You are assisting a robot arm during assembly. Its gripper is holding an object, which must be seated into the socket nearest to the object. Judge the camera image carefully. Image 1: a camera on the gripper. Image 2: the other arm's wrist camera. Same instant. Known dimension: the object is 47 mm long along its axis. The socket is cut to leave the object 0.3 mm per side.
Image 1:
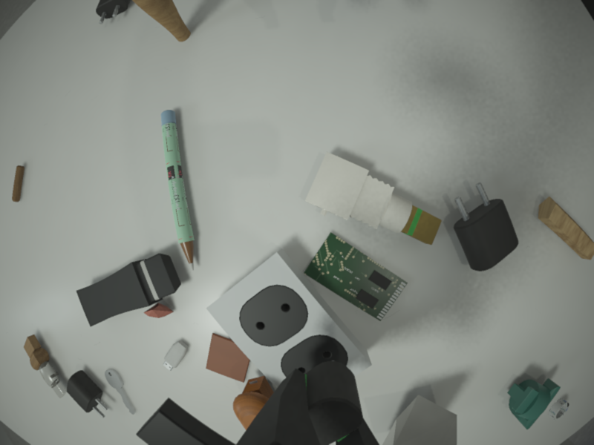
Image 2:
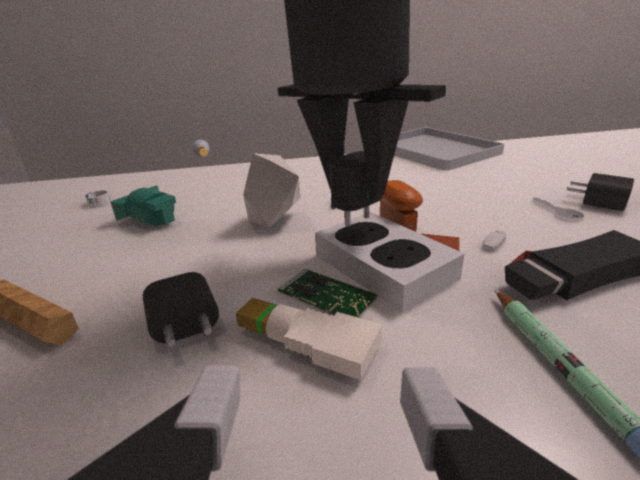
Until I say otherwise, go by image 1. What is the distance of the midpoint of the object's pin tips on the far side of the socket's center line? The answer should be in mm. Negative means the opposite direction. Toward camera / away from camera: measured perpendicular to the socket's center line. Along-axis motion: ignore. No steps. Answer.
1
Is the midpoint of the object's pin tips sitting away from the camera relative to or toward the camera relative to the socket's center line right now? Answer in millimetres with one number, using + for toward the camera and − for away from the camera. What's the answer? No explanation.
-1
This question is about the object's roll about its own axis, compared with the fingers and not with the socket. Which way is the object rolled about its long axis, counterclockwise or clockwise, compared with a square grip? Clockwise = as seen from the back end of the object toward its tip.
clockwise
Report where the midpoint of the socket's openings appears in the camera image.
(314, 363)
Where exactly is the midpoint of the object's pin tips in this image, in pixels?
(319, 372)
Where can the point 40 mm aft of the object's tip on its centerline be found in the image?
(318, 418)
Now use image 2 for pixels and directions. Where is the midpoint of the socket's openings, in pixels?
(361, 233)
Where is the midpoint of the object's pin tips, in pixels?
(357, 221)
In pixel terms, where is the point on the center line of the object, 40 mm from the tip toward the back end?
(356, 167)
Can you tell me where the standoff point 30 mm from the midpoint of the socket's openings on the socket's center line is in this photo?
(362, 194)
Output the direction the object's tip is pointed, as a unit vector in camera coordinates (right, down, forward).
[0.05, 0.88, 0.46]
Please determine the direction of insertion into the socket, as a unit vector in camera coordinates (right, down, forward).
[0.04, 0.88, 0.47]
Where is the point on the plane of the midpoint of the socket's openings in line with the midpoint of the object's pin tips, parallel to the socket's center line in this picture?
(357, 232)
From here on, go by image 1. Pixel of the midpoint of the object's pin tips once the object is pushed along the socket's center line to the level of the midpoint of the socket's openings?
(319, 364)
